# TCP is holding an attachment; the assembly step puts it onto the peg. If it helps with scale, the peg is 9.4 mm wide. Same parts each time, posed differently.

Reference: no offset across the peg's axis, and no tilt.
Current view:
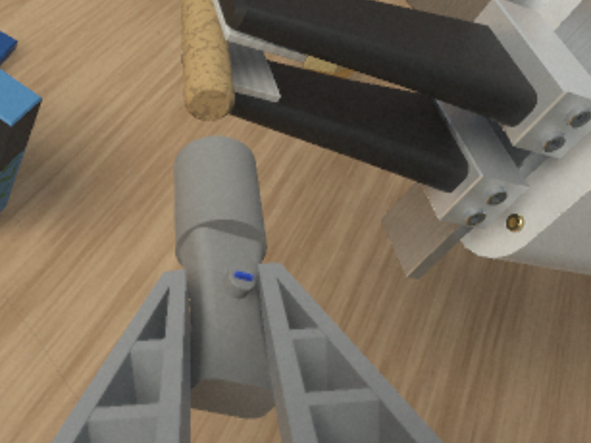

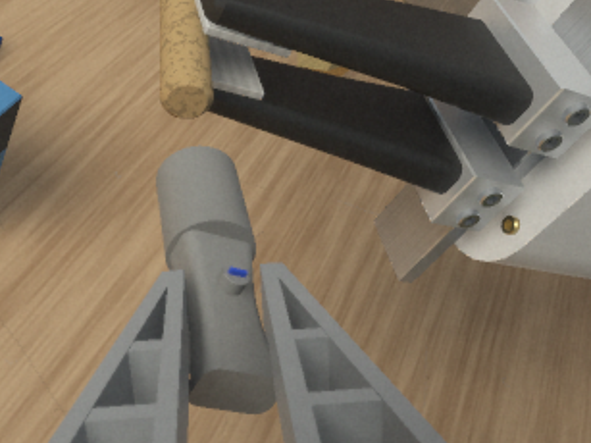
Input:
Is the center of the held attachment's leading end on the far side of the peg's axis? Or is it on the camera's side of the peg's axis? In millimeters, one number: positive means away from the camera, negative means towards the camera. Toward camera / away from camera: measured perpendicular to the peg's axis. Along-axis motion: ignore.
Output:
7.1
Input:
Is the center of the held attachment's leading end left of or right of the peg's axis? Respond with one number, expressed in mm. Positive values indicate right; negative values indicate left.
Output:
1.0
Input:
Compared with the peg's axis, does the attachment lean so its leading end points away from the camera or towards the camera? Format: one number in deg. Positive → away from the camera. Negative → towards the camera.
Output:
5

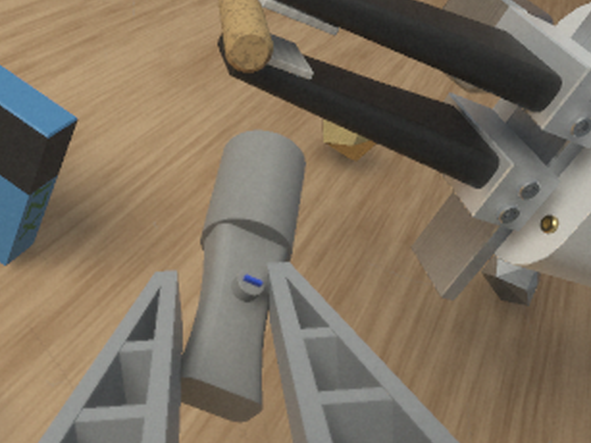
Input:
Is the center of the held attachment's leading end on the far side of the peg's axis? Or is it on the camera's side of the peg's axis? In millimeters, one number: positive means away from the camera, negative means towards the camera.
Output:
7.3
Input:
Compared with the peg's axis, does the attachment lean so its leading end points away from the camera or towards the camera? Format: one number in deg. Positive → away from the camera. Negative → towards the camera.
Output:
-13

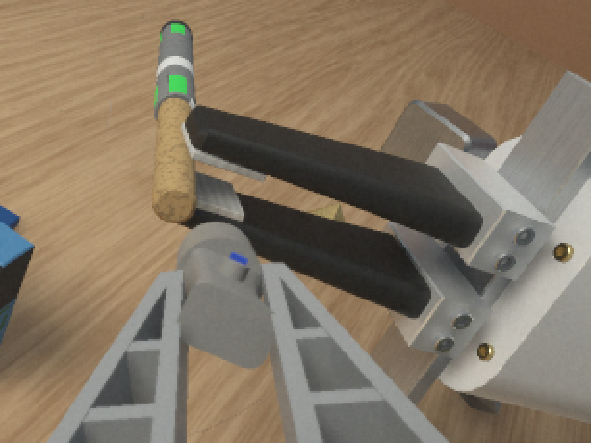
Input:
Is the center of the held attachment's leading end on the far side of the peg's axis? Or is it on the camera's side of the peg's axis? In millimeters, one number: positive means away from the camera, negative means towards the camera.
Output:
0.4
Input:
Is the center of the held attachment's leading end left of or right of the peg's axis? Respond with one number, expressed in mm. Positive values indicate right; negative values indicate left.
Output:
7.5
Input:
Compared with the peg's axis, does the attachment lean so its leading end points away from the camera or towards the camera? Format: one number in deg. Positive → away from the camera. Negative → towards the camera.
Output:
21

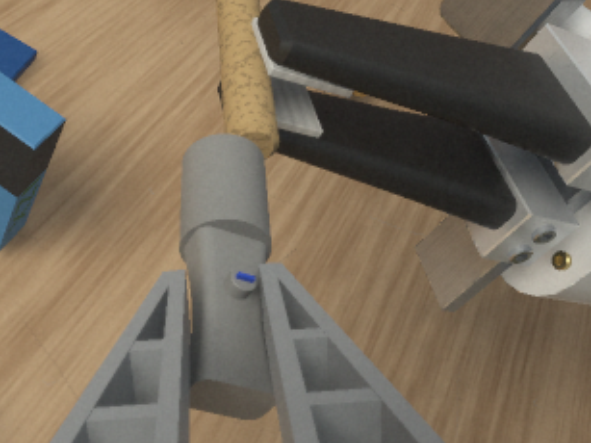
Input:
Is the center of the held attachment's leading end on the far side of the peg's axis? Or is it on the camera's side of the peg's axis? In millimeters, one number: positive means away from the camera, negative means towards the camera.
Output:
-0.9
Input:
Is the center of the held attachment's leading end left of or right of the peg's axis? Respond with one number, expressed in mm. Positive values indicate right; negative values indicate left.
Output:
-5.3
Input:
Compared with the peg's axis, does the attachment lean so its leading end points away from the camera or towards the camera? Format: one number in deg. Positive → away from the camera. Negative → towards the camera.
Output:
-1

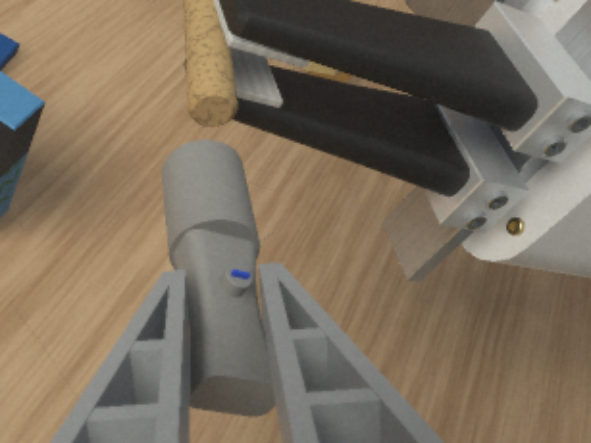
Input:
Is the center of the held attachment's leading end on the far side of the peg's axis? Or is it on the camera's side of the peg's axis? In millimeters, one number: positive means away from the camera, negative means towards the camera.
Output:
-0.6
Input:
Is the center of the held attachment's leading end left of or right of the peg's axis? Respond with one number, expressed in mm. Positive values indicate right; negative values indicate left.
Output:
-2.7
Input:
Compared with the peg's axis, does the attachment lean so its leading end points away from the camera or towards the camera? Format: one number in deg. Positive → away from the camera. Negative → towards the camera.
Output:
2

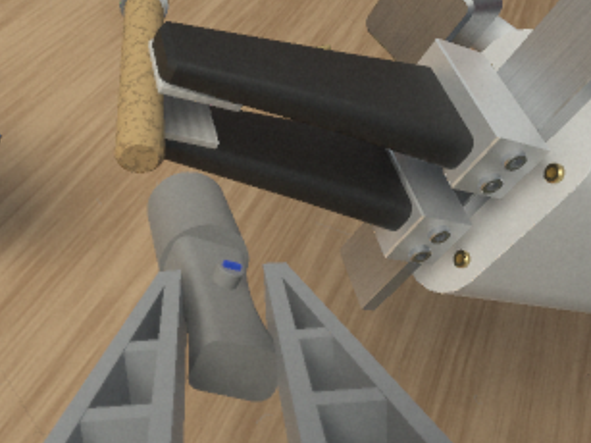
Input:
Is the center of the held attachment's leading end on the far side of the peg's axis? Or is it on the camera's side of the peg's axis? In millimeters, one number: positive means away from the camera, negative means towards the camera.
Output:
-1.2
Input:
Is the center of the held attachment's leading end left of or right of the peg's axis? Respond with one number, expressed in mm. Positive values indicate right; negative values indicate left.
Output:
8.5
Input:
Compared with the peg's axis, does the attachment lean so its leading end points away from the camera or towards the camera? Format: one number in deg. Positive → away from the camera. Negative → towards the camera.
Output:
18

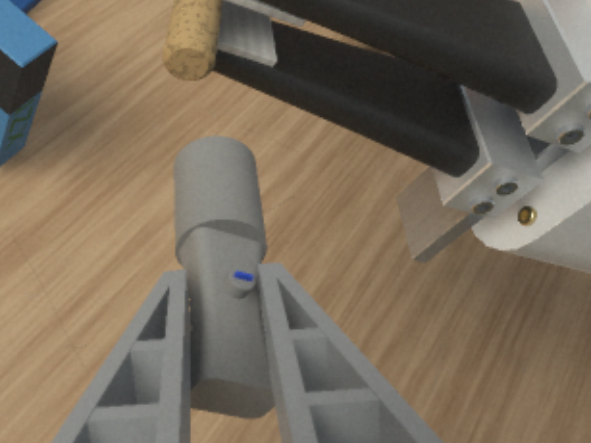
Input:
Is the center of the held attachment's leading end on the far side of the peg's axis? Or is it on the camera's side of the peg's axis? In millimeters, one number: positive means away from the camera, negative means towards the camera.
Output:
6.2
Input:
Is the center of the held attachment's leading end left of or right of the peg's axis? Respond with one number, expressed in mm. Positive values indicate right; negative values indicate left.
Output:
7.0
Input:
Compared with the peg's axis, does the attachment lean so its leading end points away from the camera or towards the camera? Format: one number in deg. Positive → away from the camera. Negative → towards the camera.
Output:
5
